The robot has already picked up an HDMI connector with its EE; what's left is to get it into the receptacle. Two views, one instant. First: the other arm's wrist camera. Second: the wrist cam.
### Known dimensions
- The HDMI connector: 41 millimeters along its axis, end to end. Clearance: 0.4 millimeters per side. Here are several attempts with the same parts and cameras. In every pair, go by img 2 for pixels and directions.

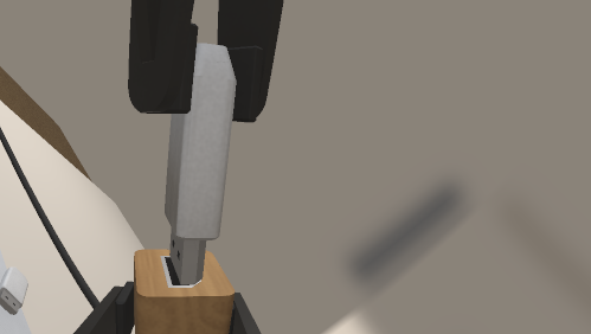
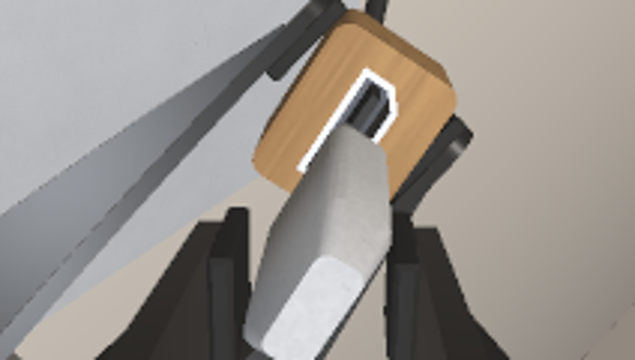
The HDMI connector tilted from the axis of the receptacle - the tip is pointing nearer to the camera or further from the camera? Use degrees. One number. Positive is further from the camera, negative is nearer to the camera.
0.0
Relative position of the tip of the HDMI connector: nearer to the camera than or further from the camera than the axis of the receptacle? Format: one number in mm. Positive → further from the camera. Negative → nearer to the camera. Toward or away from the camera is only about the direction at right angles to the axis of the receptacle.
5.0
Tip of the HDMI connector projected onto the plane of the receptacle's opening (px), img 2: (330, 167)
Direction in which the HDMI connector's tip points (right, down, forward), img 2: [-0.03, -0.32, 0.95]

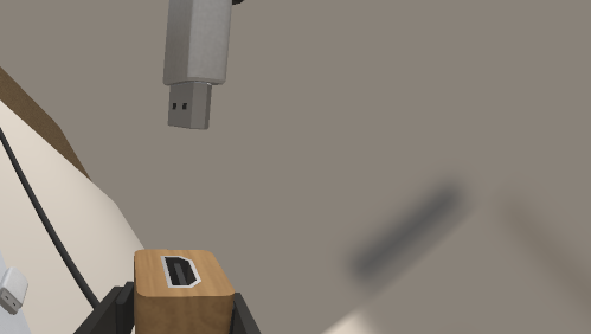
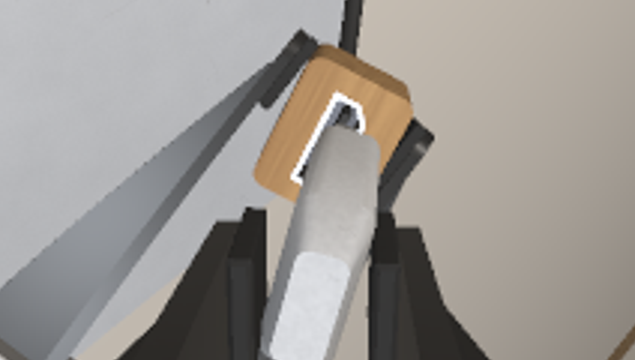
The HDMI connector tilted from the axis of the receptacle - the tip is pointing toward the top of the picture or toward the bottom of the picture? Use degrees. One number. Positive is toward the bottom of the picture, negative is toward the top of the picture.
-0.1
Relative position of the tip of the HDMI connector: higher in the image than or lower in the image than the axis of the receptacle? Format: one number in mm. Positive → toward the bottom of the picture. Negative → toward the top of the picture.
-3.7
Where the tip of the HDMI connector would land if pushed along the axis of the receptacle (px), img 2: (344, 123)
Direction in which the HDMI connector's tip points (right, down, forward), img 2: [0.00, -0.31, 0.95]
